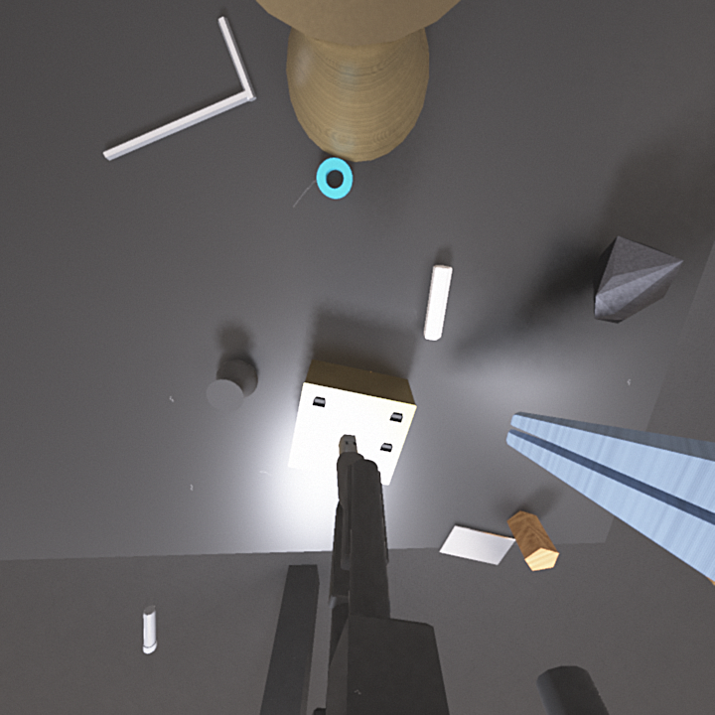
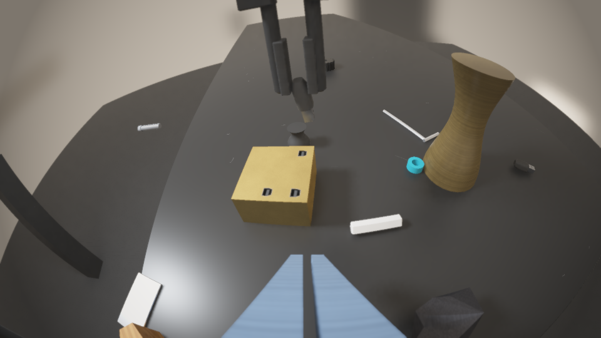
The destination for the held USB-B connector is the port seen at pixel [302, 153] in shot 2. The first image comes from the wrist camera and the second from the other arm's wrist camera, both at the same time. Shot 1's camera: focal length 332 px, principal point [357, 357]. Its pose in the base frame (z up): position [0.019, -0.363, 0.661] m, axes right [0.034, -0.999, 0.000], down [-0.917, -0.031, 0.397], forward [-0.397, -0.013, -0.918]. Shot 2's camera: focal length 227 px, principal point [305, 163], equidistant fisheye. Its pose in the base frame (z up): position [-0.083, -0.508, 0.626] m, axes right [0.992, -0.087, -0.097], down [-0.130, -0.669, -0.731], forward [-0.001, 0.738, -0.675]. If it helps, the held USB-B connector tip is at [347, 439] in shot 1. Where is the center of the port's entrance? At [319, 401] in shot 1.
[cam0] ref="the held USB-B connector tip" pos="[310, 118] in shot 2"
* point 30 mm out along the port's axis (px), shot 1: [313, 431]
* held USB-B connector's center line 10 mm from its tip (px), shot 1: [349, 456]
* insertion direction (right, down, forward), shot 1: [0.00, -0.40, 0.92]
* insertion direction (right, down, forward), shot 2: [0.10, 0.73, 0.68]
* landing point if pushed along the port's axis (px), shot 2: [314, 165]
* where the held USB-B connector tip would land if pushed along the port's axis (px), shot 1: [350, 388]
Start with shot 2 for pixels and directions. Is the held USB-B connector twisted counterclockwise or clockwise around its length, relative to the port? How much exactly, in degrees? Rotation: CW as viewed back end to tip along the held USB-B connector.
0°
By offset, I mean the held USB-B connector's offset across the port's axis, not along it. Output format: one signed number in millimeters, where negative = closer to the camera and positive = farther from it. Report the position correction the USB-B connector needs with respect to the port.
18
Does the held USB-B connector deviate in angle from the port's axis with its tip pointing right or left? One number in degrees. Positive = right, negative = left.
9
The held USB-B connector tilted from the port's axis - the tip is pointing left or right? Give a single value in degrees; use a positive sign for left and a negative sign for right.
-9
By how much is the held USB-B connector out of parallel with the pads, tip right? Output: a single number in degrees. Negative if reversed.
8
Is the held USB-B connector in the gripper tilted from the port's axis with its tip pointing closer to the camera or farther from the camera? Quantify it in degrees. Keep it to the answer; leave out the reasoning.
7° farther
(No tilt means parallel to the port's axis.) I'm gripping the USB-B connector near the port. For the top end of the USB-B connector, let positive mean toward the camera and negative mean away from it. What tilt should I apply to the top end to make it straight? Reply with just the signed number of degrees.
-7
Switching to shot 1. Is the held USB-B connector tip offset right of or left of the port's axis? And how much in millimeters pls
17 mm right
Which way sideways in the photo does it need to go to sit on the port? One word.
left
